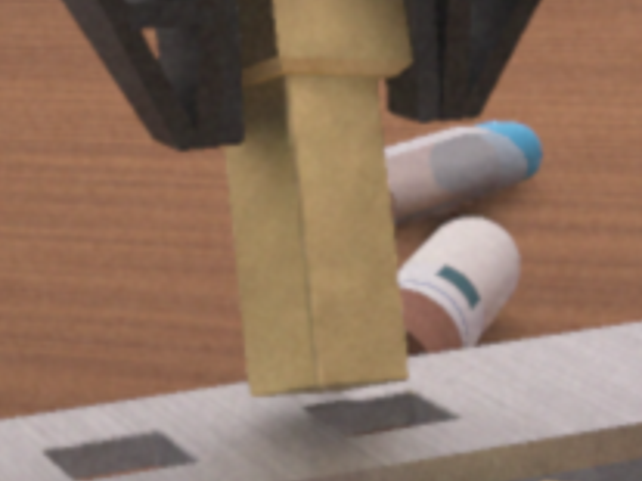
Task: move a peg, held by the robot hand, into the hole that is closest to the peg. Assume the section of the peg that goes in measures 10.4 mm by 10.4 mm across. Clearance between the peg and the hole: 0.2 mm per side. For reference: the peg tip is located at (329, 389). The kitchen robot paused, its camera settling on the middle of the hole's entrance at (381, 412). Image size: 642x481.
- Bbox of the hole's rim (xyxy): [301, 389, 462, 436]
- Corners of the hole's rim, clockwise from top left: (301, 407), (411, 389), (462, 418), (349, 436)
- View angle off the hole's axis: 74°
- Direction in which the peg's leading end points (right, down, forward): [0.11, 0.99, -0.09]
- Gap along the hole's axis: 2.3 mm
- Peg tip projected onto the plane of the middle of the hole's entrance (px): (330, 414)

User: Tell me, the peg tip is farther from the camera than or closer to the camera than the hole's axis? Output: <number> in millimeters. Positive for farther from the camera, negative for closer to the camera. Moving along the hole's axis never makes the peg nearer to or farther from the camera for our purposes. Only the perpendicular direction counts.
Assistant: 0.2

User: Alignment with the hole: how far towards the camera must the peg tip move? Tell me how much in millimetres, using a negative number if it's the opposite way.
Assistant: 0.2

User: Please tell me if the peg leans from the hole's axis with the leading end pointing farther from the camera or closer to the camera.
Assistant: Closer

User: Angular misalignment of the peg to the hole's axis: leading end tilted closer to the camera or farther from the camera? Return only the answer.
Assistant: Closer

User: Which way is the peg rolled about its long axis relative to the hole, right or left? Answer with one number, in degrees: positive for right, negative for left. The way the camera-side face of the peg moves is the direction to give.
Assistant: 16

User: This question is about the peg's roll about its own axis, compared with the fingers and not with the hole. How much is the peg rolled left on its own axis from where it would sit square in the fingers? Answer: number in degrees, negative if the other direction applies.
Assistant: -17
